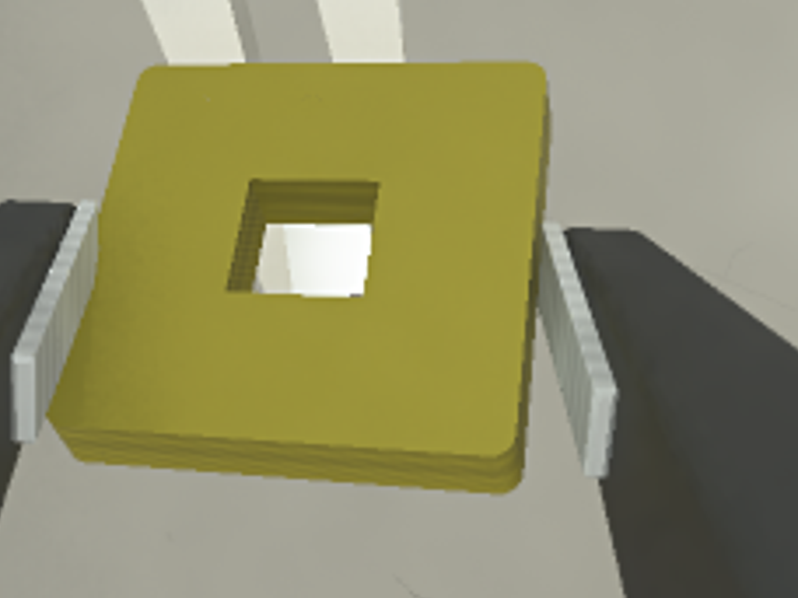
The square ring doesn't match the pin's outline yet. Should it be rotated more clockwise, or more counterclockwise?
It should be rotated more counterclockwise.
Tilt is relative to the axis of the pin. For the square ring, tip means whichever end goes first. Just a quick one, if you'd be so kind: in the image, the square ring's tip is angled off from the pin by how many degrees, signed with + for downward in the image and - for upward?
+33°
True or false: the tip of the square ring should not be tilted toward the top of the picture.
False
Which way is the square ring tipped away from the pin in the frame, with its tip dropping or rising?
dropping
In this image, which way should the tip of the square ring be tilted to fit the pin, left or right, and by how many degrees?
Left, 6 degrees
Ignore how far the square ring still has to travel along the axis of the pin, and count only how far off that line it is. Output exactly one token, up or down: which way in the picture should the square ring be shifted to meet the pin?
up
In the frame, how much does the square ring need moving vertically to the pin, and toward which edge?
2.2 mm, toward the top edge
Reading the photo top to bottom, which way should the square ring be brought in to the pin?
Toward the top
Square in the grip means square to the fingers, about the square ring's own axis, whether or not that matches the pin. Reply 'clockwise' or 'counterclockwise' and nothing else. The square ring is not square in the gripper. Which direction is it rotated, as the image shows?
clockwise
